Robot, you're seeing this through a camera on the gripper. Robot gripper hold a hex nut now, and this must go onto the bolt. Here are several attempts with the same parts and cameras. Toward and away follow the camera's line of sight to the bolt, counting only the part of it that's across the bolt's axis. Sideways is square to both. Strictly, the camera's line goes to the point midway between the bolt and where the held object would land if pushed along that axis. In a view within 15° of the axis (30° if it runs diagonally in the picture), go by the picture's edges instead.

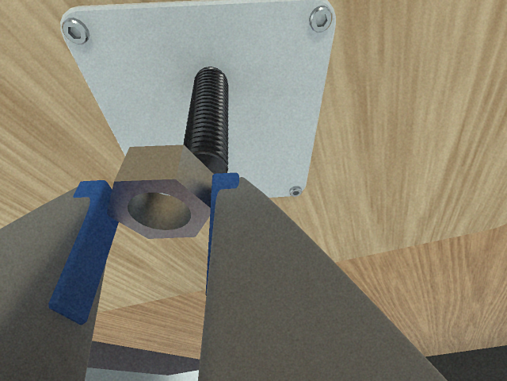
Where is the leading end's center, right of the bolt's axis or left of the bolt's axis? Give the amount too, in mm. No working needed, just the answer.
left, 7.8 mm
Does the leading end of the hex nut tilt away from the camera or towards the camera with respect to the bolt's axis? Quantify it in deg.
away, 1 degree
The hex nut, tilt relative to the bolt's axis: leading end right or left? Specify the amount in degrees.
right, 2 degrees
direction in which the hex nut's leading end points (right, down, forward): [-0.03, -0.74, 0.67]
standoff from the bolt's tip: 3.3 mm

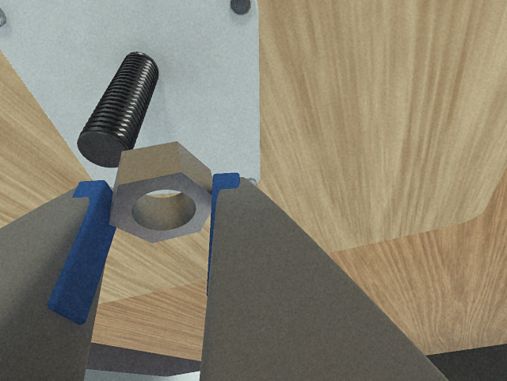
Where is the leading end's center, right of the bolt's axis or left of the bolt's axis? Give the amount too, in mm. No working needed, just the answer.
right, 14.0 mm
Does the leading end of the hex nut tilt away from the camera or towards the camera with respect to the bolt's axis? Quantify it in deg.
away, 8 degrees
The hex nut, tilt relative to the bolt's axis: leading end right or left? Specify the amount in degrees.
left, 9 degrees
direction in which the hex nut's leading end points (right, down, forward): [-0.27, -0.70, 0.66]
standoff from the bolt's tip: 7.5 mm

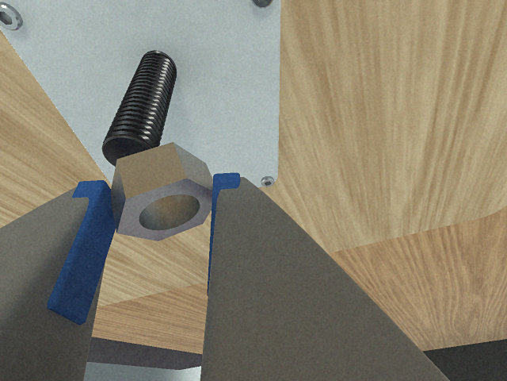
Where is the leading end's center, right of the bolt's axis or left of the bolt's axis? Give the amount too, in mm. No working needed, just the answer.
right, 7.5 mm
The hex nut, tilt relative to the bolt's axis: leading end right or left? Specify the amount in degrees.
left, 21 degrees
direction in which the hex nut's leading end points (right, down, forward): [-0.41, -0.76, 0.49]
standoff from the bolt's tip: 4.9 mm

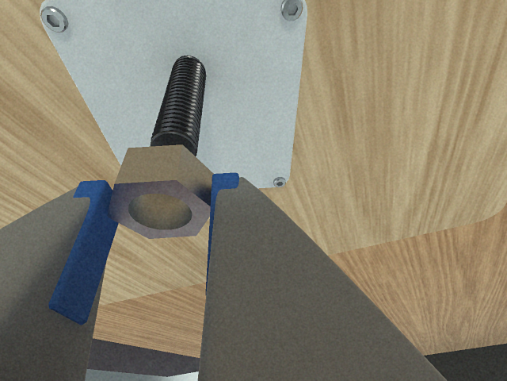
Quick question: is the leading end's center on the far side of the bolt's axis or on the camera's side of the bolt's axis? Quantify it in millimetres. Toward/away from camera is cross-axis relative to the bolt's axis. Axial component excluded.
0.0 mm
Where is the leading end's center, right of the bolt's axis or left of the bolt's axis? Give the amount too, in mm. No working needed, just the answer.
0.0 mm
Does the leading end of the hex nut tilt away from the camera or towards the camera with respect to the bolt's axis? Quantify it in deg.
0 degrees
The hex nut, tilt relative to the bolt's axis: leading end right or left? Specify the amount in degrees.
0 degrees
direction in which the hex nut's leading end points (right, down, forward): [-0.06, -0.76, 0.65]
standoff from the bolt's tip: 9.5 mm

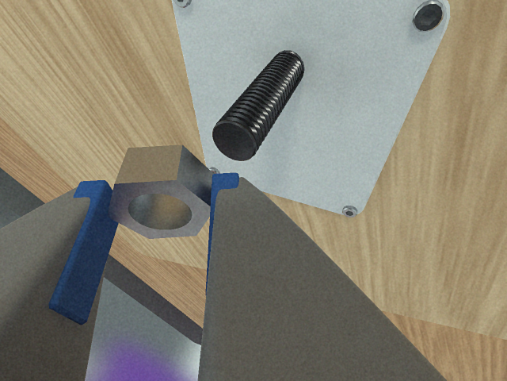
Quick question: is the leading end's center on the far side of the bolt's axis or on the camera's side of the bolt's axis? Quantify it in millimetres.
far side, 9.7 mm
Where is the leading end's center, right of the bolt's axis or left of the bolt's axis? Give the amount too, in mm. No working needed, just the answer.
left, 6.6 mm
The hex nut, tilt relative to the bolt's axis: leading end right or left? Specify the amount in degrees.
left, 21 degrees
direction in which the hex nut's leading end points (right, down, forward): [-0.06, -0.76, 0.65]
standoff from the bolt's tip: 12.6 mm

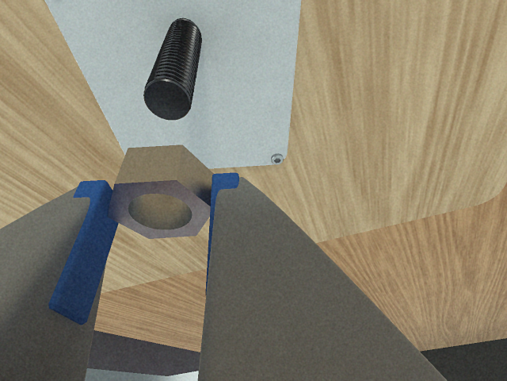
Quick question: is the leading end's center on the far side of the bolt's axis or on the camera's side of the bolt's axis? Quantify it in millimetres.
far side, 7.6 mm
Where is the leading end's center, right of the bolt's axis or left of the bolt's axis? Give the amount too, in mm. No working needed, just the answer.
right, 4.2 mm
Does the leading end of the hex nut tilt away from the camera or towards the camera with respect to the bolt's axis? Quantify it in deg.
0 degrees
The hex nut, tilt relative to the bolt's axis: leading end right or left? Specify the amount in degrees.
0 degrees
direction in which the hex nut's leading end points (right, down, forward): [-0.06, -0.76, 0.65]
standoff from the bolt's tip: 18.4 mm

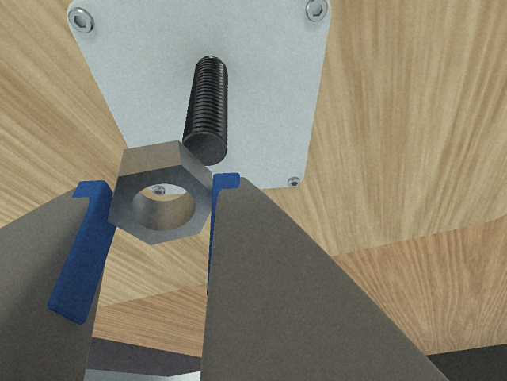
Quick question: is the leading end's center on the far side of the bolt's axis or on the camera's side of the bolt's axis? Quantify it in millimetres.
far side, 2.9 mm
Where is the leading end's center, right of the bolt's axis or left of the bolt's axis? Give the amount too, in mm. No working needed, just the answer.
left, 8.5 mm
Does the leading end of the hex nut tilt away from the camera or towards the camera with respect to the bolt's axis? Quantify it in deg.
away, 13 degrees
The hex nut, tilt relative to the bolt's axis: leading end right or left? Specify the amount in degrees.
left, 8 degrees
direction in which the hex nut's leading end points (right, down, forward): [-0.26, -0.61, 0.75]
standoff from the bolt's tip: 9.5 mm

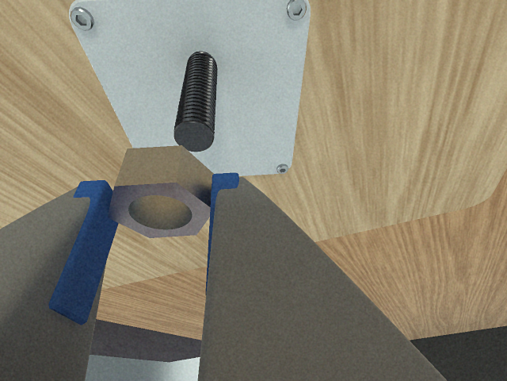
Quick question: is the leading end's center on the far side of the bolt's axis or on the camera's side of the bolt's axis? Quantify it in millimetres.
camera's side, 3.9 mm
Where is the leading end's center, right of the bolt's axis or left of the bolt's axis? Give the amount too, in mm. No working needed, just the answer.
left, 4.9 mm
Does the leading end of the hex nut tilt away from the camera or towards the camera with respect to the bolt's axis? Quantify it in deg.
0 degrees
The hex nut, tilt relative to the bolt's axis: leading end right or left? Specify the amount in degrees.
0 degrees
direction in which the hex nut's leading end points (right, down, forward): [-0.06, -0.78, 0.62]
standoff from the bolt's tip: 19.8 mm
